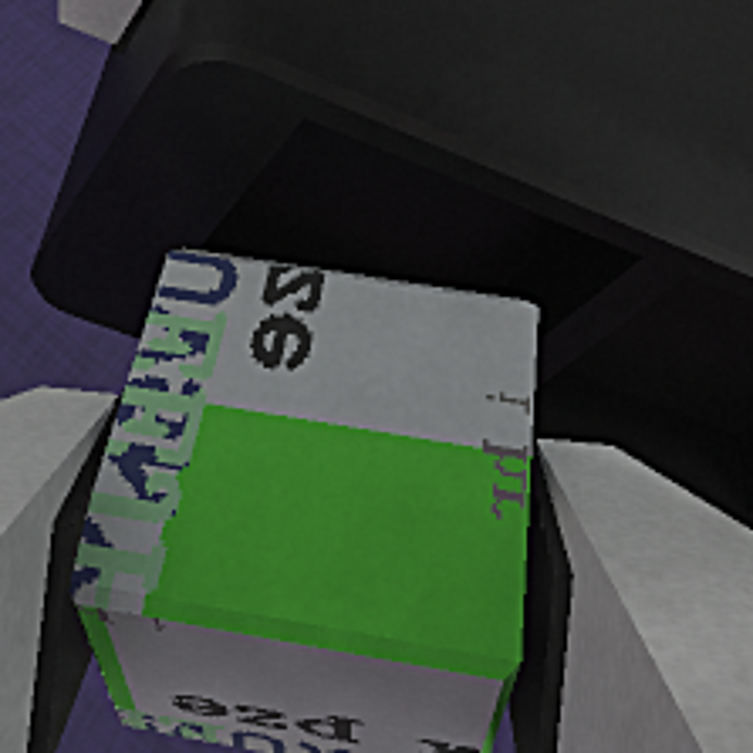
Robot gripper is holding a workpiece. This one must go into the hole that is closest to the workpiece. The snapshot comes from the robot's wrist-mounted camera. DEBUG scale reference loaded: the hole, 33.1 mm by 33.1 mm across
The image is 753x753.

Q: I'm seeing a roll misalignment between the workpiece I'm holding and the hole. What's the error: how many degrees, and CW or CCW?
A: 26° CCW
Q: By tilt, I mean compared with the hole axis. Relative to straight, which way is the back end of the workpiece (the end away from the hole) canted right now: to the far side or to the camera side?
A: Far side
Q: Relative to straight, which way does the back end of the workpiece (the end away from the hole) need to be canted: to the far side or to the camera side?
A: Camera side
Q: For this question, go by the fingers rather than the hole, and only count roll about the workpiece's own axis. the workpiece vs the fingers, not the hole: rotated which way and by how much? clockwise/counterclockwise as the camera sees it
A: counterclockwise, 3°
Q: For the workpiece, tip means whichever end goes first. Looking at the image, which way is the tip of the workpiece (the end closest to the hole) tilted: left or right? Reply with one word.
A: right
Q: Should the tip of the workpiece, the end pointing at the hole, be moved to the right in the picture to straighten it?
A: No
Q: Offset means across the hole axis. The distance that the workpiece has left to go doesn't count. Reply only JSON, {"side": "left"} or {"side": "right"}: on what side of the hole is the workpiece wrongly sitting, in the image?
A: {"side": "left"}
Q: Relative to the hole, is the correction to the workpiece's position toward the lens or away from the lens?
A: Away from the lens
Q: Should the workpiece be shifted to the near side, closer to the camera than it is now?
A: No
